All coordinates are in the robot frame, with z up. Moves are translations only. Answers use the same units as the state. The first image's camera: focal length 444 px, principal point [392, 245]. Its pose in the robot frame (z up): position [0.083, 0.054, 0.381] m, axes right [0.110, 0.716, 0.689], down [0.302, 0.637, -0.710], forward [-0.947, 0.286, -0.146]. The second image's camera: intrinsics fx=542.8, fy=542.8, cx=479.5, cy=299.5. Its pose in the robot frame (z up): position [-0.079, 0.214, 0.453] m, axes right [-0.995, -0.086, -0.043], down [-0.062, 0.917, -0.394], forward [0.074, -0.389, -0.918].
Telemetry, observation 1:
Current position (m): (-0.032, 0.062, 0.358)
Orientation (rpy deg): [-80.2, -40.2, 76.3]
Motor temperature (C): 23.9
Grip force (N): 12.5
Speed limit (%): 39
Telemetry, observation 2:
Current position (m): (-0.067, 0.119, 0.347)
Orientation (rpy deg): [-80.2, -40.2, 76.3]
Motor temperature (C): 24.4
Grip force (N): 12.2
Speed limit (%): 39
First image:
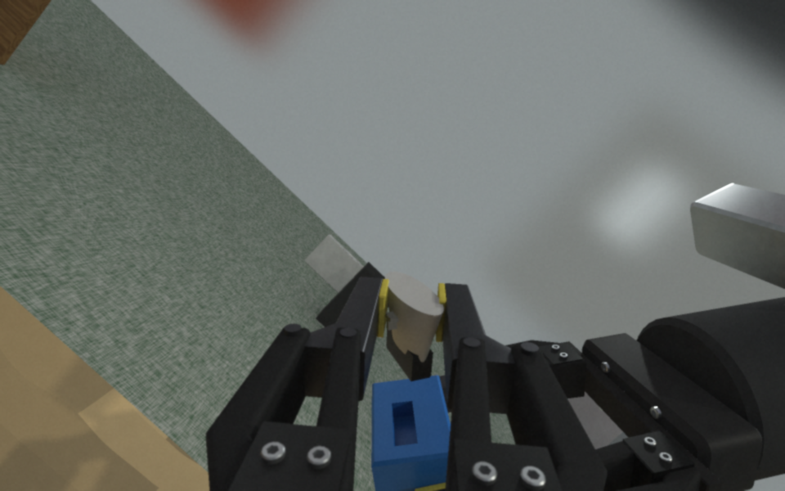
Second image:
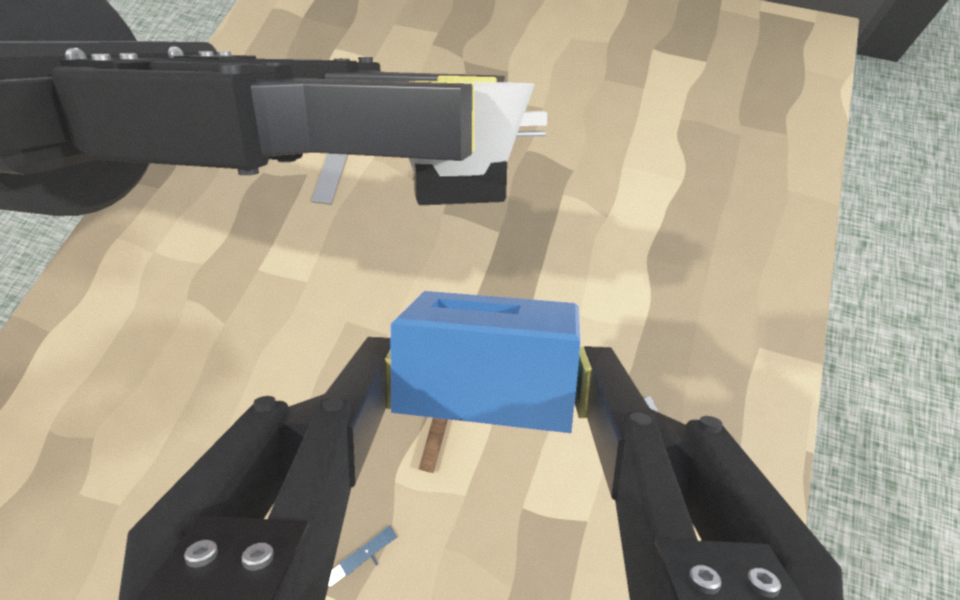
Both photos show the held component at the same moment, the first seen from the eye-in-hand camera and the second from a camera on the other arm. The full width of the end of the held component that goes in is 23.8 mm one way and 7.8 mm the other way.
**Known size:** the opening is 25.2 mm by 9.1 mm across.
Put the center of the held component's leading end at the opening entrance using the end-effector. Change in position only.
(-0.005, 0.021, -0.023)
